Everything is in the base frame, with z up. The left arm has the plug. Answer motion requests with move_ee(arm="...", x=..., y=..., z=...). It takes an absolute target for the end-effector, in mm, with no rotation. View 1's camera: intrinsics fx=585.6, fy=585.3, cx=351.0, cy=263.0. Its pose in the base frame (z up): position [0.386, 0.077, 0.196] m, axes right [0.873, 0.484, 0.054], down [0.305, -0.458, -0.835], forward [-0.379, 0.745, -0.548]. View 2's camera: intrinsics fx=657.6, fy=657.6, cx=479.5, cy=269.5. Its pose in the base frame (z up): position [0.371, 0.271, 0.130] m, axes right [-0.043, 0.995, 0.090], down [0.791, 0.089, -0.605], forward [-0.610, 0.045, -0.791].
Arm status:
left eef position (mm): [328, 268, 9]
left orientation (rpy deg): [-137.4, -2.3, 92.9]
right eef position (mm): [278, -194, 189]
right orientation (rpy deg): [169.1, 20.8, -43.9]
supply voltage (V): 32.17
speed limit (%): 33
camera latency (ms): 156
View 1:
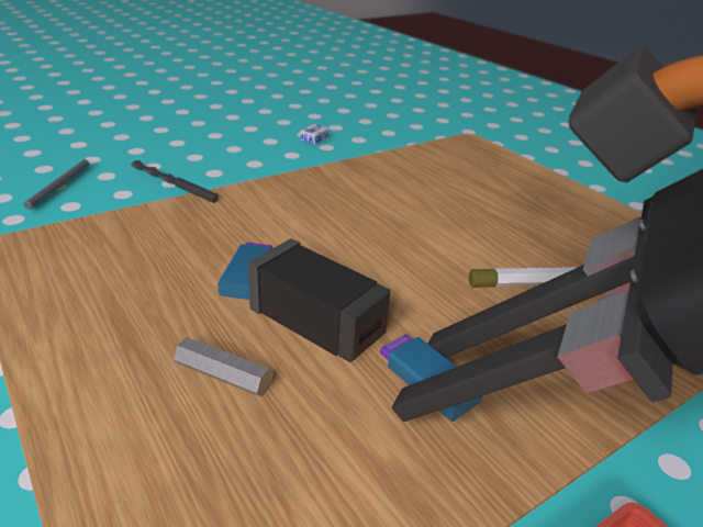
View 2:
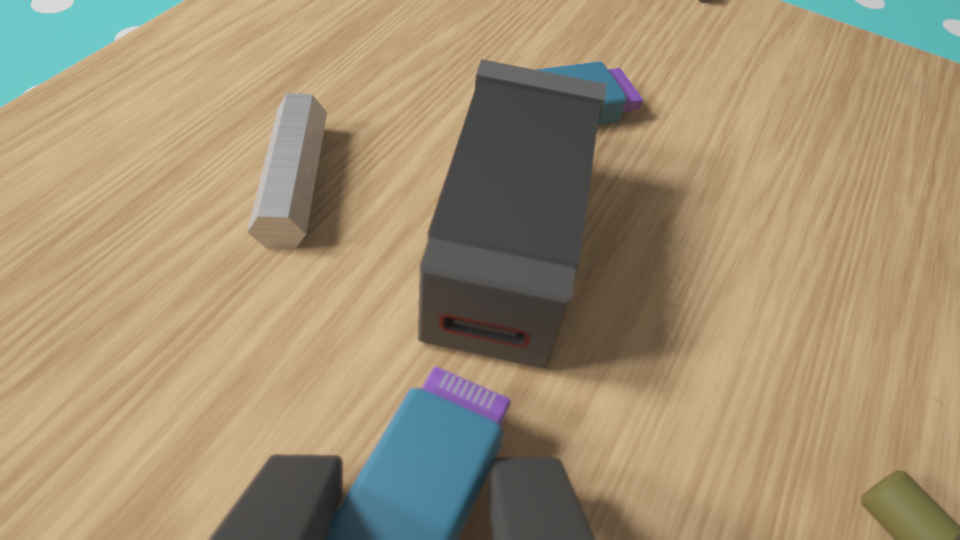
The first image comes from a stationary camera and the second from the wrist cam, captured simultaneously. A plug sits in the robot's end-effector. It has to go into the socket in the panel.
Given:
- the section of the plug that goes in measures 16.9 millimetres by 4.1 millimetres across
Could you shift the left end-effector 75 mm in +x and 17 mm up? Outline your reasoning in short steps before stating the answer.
Now at [328, 268, 9]
Move by [75, 0, 17]
x: 328 + 75 = 403
y: 268 + 0 = 268
z: 9 + 17 = 26
=> move_ee(arm="left", x=403, y=268, z=26)
